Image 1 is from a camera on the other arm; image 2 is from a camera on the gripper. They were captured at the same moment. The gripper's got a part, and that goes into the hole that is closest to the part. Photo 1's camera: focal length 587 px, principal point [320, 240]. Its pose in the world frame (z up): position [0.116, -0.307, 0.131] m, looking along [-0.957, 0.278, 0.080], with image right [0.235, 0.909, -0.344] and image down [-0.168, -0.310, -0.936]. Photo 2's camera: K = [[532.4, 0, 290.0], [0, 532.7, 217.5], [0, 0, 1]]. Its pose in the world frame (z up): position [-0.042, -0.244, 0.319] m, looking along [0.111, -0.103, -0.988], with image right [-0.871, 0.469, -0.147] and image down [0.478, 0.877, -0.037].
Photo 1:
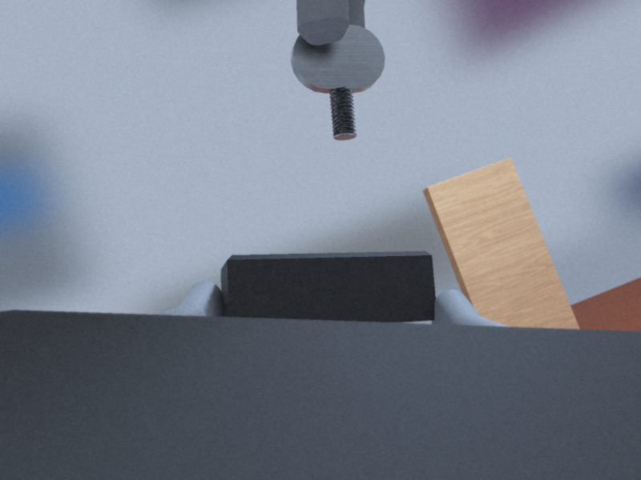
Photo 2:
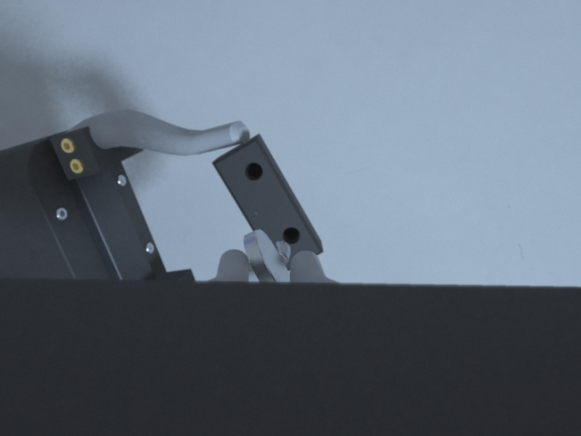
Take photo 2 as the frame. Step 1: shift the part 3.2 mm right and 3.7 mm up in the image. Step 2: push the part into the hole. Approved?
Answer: No. That move goes the wrong way. Tilt the part's back end 5° right, pivoting on its tip. Move the part 3.2 mm right and 3.7 mm down in the image. Then slide it straight in.
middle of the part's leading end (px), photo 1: [345, 137]
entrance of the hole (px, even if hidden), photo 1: [370, 257]
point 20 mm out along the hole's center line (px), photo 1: [364, 178]
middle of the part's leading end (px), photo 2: [280, 250]
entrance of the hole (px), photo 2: [291, 235]
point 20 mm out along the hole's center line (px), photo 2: [291, 252]
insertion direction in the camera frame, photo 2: [0.00, -0.23, 0.97]
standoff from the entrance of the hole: 30.2 mm
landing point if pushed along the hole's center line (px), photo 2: [282, 225]
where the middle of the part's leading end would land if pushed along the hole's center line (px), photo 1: [352, 257]
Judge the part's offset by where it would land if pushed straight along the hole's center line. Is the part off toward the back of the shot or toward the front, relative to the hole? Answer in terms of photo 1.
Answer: Toward the front
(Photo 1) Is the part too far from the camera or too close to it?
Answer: Too close to the camera, by 2.4 mm.
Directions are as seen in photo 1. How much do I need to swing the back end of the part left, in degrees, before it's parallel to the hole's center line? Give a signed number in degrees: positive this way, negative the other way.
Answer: -1
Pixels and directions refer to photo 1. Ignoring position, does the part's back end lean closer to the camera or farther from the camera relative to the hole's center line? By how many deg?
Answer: closer, 5°
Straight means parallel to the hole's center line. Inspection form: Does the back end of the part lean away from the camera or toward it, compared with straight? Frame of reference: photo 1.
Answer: The back end leans 5° toward the camera.
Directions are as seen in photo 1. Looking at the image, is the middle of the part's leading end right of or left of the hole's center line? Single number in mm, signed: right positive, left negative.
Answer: -4.3
